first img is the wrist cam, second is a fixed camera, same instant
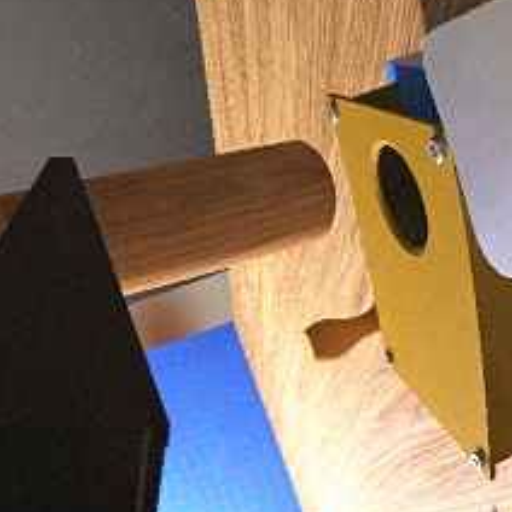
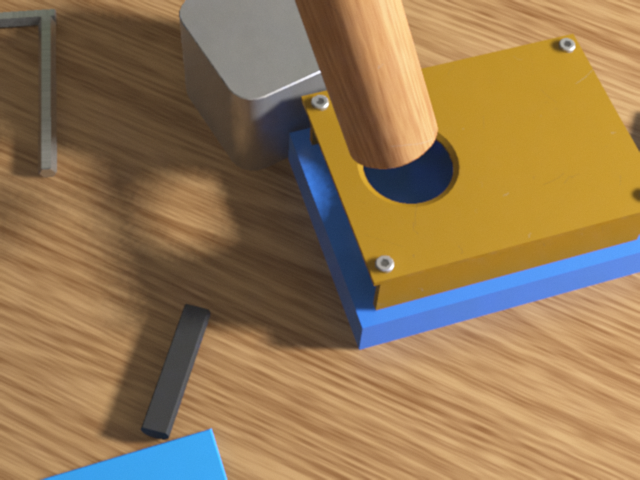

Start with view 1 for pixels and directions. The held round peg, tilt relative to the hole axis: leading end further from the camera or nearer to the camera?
Further
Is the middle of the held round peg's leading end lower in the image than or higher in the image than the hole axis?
Higher
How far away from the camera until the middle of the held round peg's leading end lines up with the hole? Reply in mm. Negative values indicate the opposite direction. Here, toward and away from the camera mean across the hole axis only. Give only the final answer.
-2.2
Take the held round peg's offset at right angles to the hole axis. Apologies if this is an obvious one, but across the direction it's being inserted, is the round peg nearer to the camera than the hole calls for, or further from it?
further
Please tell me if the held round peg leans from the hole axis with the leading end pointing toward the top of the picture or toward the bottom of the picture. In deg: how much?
Down, 4.5°
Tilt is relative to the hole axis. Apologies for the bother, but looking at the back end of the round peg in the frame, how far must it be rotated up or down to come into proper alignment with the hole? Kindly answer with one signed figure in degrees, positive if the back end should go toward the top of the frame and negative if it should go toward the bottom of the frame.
-4.5°
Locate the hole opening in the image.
(398, 198)
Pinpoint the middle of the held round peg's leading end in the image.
(306, 190)
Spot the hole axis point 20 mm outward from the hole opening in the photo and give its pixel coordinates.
(339, 221)
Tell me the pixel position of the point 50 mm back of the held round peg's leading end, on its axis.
(159, 225)
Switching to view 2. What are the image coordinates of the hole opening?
(408, 163)
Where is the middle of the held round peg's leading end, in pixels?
(394, 142)
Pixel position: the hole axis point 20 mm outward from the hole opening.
(414, 131)
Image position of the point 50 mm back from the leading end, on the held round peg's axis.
(354, 19)
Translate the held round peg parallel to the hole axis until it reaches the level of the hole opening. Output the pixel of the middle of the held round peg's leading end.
(387, 184)
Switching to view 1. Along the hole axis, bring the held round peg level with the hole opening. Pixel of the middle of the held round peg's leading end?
(382, 162)
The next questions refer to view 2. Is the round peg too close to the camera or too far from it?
Too close
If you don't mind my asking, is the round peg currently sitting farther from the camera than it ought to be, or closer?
closer
